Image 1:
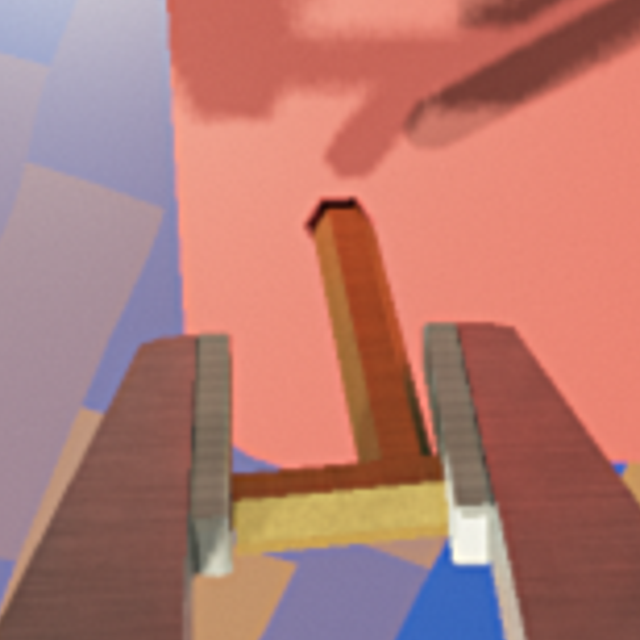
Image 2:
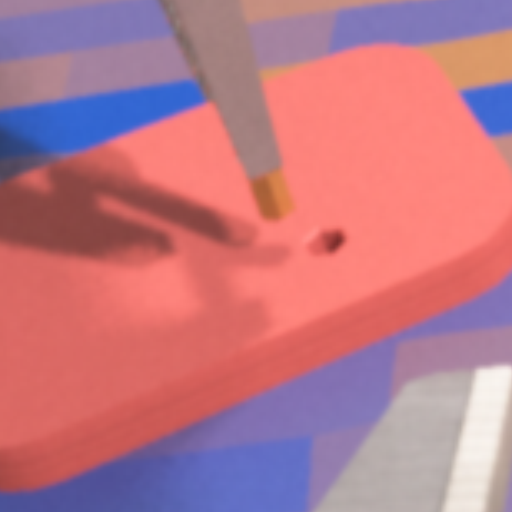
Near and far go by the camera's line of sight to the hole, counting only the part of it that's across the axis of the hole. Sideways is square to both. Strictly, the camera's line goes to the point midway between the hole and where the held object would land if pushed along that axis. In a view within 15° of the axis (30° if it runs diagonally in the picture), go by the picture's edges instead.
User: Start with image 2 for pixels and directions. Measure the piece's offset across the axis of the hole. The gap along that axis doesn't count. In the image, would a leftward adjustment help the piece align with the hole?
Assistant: No
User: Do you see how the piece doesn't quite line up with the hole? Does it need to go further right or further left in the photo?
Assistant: It needs to go further right.
